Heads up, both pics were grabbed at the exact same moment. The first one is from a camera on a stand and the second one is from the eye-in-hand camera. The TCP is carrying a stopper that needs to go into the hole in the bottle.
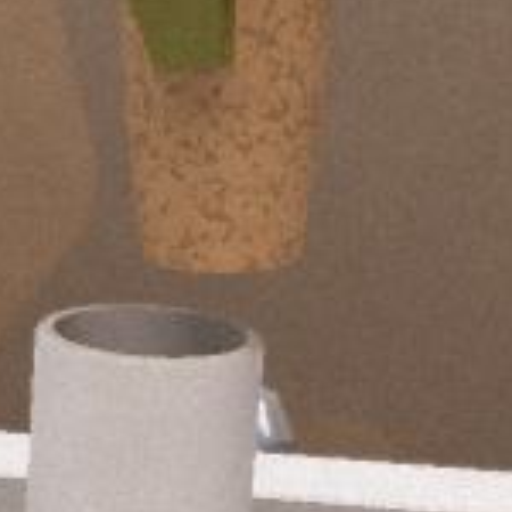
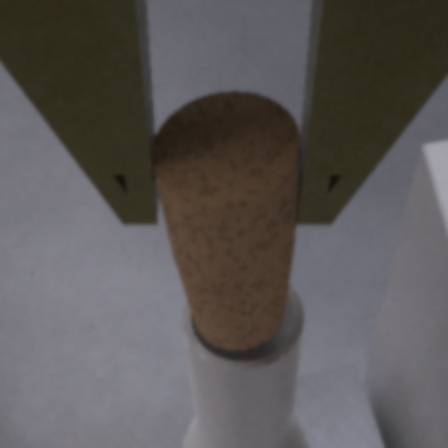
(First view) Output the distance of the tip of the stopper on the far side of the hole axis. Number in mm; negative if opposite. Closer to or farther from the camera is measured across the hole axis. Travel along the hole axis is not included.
-1.6
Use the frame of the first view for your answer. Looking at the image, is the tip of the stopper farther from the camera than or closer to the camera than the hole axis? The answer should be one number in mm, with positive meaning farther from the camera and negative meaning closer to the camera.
-1.6
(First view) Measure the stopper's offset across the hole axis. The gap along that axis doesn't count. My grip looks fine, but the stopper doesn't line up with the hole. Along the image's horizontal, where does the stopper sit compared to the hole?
To the right of it.
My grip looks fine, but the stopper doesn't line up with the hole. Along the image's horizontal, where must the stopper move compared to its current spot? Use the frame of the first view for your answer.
To the left of it.
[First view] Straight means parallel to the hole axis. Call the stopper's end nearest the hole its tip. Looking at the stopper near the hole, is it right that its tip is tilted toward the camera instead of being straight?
No
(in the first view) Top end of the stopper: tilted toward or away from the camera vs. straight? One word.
toward
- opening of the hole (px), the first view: x=150, y=331
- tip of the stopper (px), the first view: x=220, y=252
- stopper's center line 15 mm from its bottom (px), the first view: x=223, y=86
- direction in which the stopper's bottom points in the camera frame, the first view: [0.02, 0.96, 0.29]
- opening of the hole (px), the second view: x=242, y=316
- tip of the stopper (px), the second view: x=239, y=312
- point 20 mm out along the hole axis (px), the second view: x=241, y=217
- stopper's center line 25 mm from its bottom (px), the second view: x=226, y=160
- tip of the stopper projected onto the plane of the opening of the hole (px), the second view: x=240, y=346
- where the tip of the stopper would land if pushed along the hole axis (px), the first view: x=214, y=340
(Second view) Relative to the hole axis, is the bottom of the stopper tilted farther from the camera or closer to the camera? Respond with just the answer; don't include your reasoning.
closer
